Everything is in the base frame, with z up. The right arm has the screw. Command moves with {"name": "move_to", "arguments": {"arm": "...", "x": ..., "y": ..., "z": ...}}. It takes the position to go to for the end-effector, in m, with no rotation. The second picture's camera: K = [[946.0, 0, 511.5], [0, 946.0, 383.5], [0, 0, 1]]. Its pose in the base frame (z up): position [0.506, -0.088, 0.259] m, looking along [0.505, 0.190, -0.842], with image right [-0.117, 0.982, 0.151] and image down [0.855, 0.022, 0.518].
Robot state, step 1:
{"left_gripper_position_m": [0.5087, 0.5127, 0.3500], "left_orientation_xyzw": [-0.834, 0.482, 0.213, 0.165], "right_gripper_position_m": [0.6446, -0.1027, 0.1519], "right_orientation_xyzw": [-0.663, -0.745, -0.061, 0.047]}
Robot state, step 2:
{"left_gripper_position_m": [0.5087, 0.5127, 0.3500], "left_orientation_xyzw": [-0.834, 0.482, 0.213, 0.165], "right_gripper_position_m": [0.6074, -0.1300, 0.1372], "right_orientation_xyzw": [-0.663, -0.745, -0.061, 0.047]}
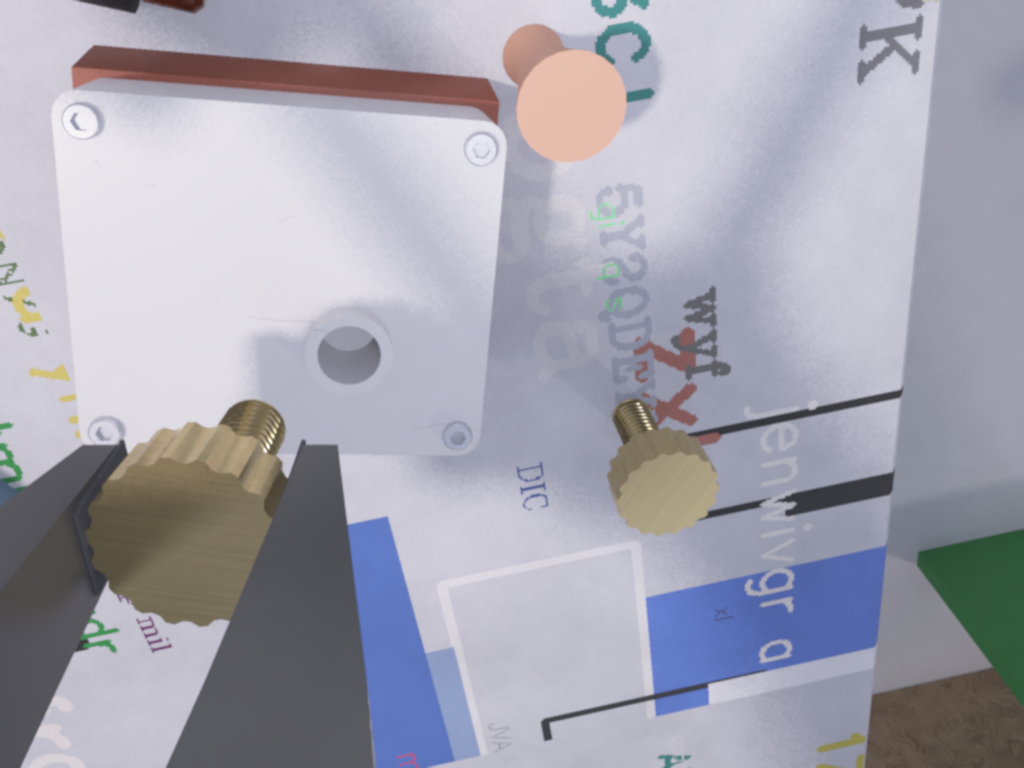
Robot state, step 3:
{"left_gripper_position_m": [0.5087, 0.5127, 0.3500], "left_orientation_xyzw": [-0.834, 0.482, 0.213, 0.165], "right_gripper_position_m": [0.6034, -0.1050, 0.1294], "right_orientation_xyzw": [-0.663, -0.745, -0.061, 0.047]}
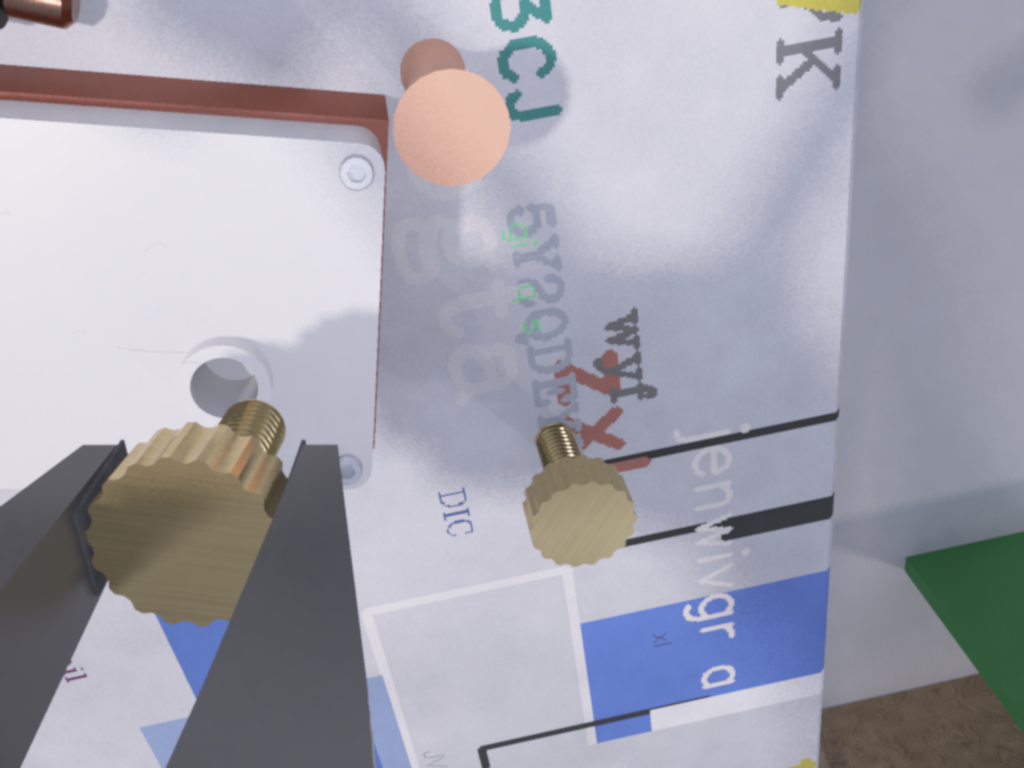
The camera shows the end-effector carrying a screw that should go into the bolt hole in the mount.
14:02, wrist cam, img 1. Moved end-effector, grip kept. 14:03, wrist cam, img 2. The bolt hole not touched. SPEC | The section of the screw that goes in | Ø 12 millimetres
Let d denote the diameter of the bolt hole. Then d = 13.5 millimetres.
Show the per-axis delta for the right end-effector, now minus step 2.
[-0.0040, 0.0250, -0.0078]

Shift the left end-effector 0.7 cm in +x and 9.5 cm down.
{"name": "move_to", "arguments": {"arm": "left", "x": 0.5157, "y": 0.5127, "z": 0.2550}}
